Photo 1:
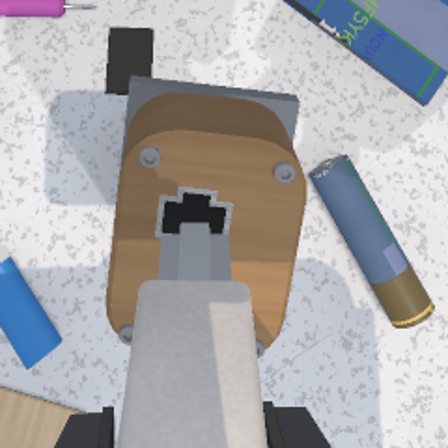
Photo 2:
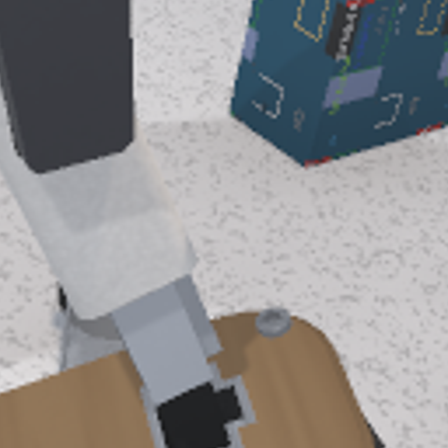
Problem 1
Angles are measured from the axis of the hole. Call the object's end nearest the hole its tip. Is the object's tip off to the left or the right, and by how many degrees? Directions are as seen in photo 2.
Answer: The right, 1.6°

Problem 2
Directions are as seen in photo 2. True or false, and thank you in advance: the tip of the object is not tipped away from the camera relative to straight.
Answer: True

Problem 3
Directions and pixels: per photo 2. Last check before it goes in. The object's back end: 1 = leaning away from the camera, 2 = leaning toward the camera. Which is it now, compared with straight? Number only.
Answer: 1

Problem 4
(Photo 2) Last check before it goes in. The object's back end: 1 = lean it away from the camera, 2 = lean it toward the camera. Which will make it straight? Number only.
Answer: 2

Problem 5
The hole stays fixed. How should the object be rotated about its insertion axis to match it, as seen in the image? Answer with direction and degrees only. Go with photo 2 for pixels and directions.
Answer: clockwise 8.2 degrees

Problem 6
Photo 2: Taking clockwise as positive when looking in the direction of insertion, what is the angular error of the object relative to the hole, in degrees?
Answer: -8.2°

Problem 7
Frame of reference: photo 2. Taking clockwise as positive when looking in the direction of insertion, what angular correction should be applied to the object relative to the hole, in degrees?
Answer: 8.2°
